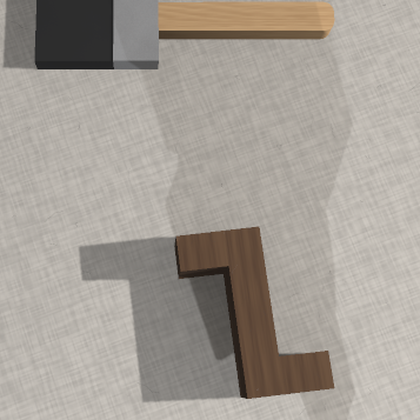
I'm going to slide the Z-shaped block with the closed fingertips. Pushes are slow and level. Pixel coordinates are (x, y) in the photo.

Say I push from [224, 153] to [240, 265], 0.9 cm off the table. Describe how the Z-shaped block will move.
It slides along with almost no turn.
